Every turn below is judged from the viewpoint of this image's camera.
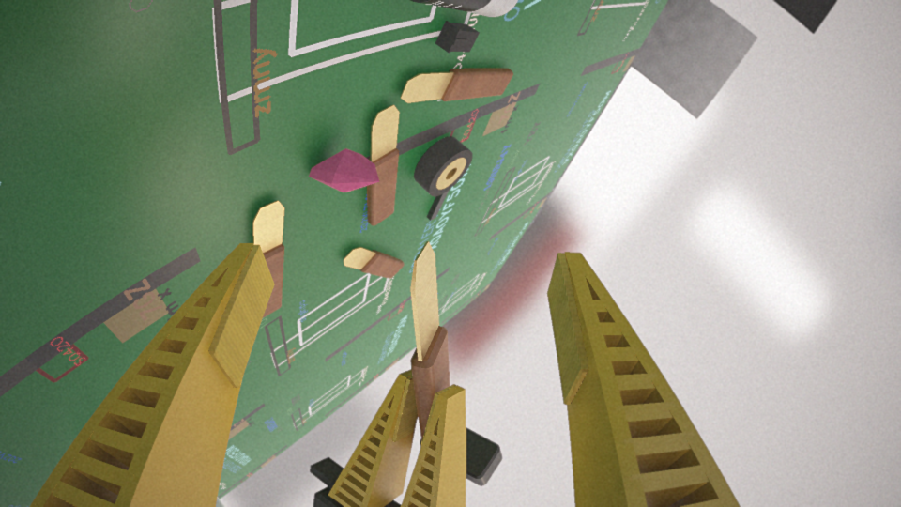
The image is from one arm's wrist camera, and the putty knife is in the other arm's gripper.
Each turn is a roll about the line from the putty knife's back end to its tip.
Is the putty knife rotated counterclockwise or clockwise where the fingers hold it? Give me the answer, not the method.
counterclockwise
